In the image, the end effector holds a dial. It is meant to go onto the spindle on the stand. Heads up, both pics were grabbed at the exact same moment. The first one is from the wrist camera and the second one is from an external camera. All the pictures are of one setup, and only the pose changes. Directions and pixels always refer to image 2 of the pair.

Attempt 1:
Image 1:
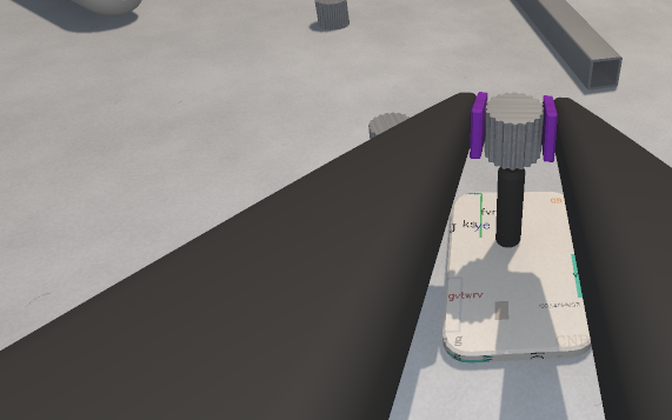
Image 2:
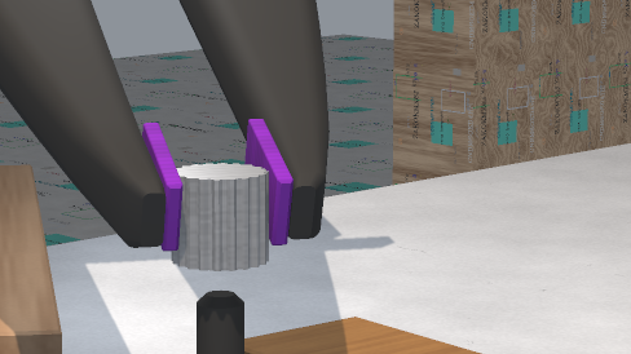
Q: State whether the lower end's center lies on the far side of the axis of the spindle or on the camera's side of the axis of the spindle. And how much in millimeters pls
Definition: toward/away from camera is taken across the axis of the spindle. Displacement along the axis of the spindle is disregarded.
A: 0.0 mm

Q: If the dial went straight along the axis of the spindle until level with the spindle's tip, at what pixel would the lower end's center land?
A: [220, 293]

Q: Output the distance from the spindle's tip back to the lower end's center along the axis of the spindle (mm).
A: 4.9

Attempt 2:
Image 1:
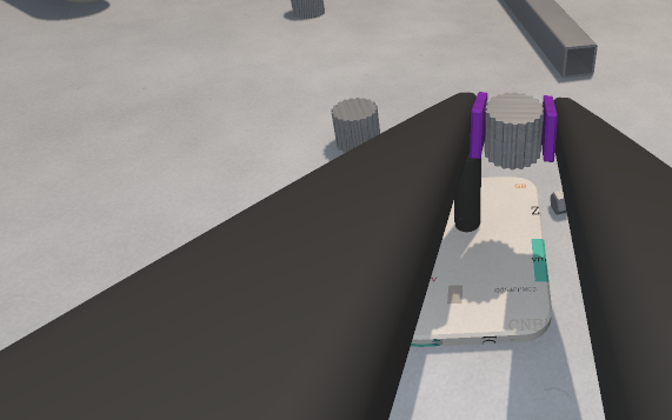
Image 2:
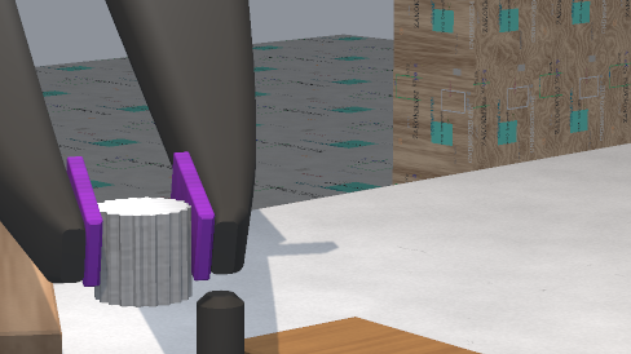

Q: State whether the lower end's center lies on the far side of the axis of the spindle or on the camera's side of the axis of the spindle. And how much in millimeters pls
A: 1.6 mm to the camera's side

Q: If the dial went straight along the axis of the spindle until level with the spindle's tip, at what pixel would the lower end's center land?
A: [143, 297]

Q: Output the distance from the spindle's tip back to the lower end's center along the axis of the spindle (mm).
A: 0.2

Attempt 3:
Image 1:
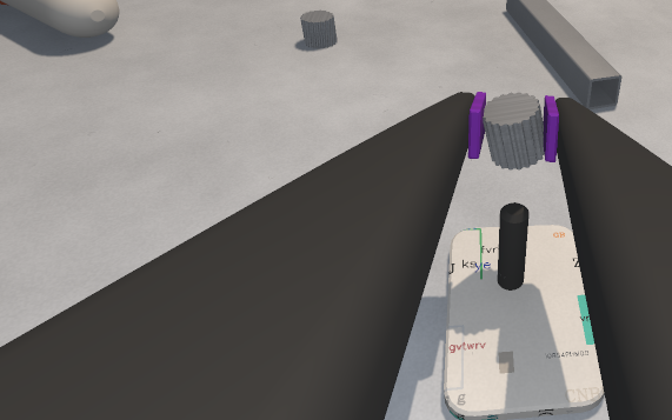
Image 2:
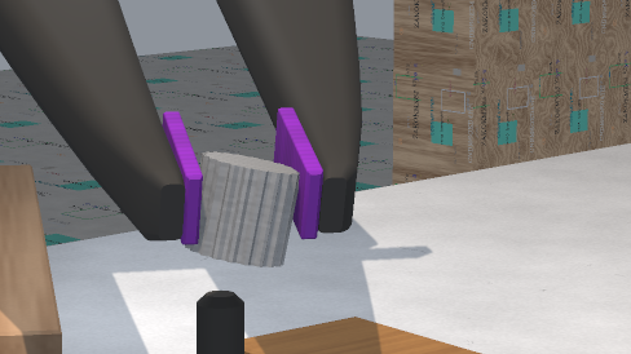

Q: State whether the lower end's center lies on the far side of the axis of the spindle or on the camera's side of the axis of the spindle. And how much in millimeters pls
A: 11.5 mm to the camera's side

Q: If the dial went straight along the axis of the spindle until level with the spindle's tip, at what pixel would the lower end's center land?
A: [234, 312]

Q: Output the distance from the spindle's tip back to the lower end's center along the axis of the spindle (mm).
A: 8.3

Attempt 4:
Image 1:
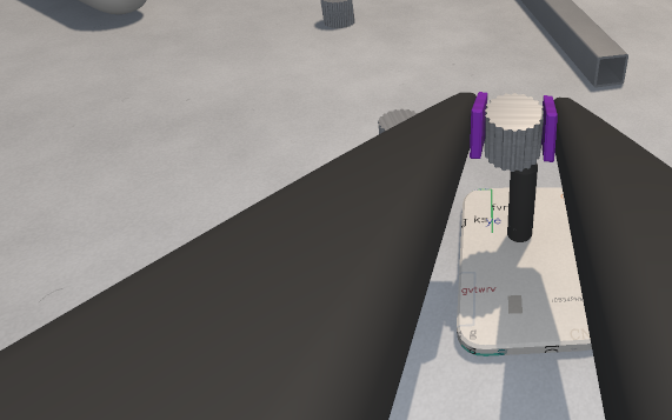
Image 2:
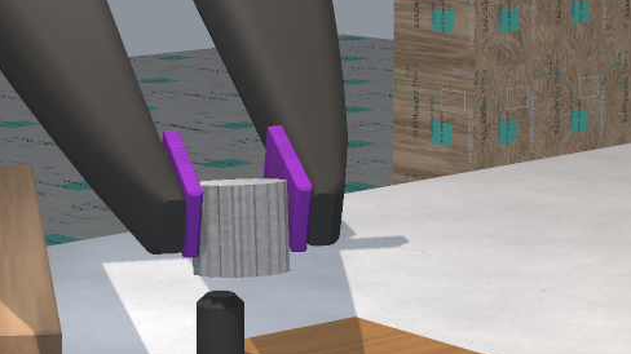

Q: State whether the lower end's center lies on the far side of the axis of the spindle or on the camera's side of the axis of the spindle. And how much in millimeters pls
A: 0.7 mm to the far side

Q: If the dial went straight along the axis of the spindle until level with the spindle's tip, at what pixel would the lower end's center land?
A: [241, 292]

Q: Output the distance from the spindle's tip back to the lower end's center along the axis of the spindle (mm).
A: 3.0
